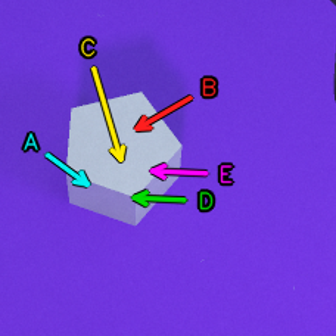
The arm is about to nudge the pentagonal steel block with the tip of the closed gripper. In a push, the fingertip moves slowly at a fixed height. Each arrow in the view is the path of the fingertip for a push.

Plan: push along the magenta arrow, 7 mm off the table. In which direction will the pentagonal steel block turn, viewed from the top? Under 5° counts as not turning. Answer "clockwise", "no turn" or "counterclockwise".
no turn
